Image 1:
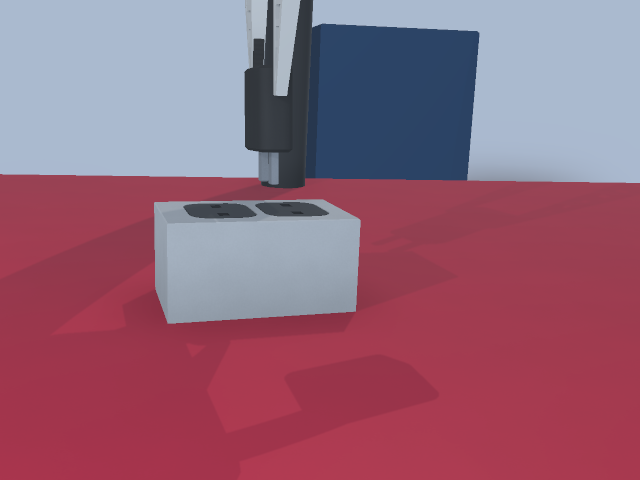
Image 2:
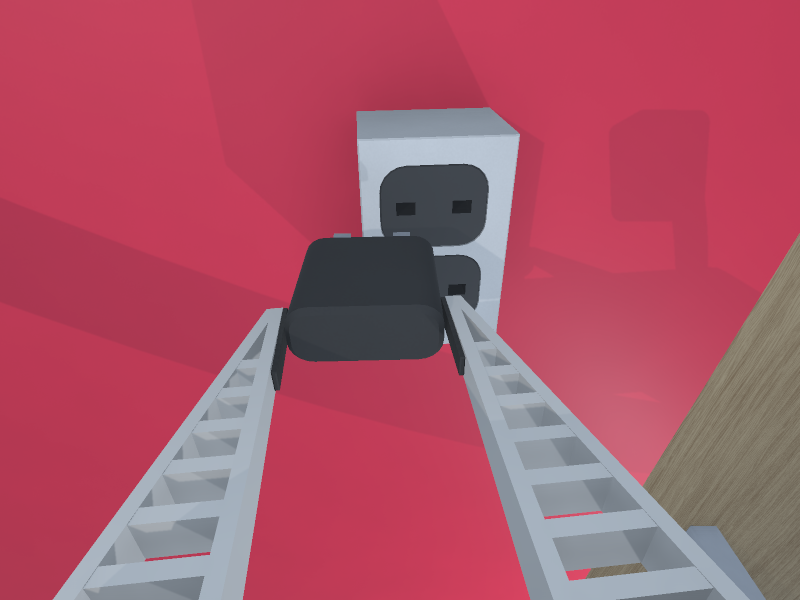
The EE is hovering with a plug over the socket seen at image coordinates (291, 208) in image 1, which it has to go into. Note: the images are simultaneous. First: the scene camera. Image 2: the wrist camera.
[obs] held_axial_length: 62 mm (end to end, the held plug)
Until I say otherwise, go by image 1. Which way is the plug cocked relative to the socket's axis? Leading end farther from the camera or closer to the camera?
Closer

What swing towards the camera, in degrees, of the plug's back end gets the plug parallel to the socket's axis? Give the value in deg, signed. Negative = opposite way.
3.2

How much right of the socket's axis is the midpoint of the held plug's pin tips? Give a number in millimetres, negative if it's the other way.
-13

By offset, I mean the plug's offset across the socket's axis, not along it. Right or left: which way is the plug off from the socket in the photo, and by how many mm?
Left, 13 mm

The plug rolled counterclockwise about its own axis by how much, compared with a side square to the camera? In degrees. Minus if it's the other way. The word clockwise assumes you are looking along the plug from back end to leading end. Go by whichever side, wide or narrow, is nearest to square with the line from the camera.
14.5

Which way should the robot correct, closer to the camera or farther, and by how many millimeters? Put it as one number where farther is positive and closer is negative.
-22 mm

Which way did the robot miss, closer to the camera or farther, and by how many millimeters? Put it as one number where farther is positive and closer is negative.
+22 mm

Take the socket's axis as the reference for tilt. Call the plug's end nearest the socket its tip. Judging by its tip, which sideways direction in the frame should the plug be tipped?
Left
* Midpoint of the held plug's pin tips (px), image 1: (268, 182)
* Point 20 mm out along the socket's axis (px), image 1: (292, 170)
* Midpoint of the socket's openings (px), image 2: (434, 207)
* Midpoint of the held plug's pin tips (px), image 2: (372, 237)
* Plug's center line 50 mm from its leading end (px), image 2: (366, 313)
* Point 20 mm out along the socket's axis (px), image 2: (441, 229)
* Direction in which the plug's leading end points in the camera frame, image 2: [-0.01, -0.55, 0.83]
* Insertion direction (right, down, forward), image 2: [-0.08, -0.54, 0.84]
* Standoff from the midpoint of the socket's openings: 10 mm
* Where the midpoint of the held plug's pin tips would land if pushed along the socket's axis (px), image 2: (371, 225)
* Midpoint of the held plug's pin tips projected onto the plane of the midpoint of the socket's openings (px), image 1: (268, 201)
